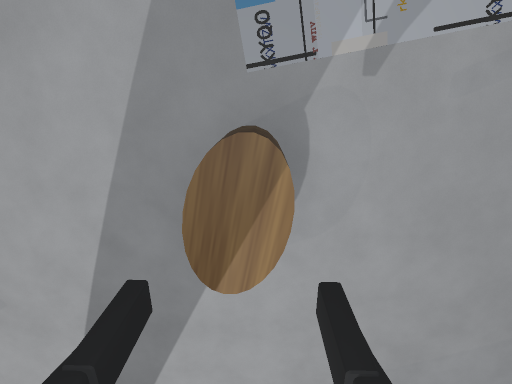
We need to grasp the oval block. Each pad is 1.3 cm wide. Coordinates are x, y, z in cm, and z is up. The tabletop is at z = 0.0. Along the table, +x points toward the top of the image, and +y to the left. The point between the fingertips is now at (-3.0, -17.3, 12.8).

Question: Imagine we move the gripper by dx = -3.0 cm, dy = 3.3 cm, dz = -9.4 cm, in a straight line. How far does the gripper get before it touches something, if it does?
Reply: About 9.2 cm

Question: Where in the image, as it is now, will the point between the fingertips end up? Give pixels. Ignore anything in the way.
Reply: (203, 241)

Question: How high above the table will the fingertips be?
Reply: 3.4 cm

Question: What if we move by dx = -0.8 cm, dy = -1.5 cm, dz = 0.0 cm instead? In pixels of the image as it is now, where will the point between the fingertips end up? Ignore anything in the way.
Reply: (272, 313)

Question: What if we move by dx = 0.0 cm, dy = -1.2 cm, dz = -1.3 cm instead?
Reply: (265, 275)

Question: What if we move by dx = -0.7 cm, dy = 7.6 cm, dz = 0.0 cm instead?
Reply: (44, 307)

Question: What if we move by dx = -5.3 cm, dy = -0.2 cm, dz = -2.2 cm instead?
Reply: (243, 349)

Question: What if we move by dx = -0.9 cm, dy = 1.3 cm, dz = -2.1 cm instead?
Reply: (210, 280)

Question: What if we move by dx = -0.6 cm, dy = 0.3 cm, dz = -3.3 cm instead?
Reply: (235, 261)

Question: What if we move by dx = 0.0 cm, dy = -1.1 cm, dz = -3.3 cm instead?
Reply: (261, 251)
